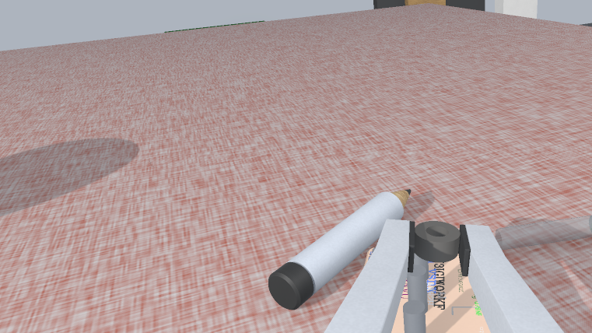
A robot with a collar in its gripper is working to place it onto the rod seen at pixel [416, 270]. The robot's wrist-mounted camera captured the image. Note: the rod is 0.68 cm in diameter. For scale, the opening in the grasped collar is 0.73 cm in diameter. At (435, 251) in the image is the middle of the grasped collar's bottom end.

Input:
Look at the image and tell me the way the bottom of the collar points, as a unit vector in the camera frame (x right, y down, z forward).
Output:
[-0.04, 0.94, 0.33]

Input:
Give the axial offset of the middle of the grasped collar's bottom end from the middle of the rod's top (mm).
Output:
11.0

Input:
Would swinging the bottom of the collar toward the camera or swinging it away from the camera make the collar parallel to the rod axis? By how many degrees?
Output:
3 degrees away

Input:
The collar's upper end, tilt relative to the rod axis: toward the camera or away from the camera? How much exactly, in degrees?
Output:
3 degrees away

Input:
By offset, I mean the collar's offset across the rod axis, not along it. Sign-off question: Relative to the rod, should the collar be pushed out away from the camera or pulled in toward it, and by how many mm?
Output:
Out away from the camera, 5.3 mm

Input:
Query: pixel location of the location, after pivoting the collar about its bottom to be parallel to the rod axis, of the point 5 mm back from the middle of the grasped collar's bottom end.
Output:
(435, 237)

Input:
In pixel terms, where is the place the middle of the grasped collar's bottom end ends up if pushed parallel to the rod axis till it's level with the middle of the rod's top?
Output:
(436, 279)

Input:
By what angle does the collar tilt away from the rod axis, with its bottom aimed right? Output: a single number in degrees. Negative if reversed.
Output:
-6

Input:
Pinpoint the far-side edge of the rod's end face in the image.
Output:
(416, 264)
